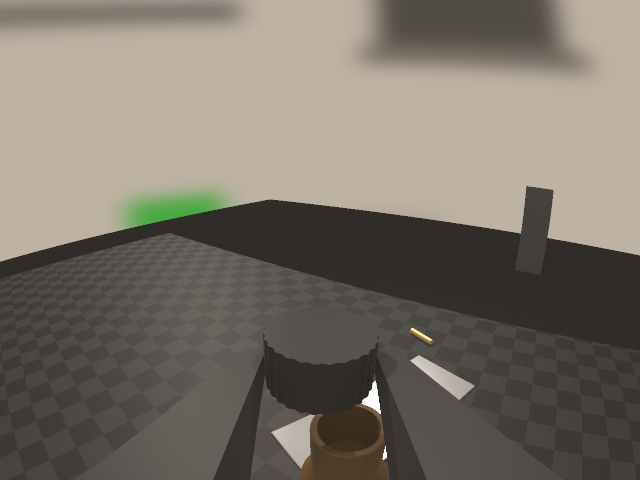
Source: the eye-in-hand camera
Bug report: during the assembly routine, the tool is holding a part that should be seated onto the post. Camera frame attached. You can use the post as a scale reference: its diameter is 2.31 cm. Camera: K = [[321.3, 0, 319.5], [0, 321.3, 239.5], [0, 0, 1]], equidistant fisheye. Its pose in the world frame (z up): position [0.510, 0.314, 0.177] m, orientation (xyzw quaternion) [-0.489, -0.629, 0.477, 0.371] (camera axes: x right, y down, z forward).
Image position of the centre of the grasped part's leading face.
(319, 378)

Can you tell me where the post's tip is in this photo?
(349, 427)

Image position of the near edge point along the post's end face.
(349, 456)

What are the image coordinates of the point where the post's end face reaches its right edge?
(386, 426)

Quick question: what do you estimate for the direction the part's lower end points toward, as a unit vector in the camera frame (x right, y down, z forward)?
[-0.03, 0.97, 0.24]

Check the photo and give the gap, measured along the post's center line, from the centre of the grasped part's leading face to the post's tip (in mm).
14.6

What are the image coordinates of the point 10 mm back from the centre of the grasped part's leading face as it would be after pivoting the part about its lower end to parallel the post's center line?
(319, 350)

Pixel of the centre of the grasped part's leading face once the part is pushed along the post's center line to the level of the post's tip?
(319, 413)

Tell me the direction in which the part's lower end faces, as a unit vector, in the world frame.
[0.04, -0.02, -1.00]

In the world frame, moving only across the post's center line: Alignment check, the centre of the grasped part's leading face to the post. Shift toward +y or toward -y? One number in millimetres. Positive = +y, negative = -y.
+10.0

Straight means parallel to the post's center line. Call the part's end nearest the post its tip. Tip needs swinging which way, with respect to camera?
Away from the camera.

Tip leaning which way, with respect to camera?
Toward the camera.

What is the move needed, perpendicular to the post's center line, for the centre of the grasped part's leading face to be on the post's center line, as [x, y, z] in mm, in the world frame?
[3.8, 10.0, 0.0]

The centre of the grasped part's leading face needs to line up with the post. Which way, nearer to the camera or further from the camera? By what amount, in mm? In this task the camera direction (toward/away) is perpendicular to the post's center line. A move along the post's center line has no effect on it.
5.6 mm nearer

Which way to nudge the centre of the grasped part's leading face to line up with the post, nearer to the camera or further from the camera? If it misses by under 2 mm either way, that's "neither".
nearer

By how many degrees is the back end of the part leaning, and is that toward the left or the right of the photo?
2°, toward the right.

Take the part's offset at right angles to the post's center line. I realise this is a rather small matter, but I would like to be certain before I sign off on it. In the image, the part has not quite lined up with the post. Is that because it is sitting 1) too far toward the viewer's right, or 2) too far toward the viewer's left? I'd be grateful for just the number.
2

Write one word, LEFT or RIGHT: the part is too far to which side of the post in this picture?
LEFT
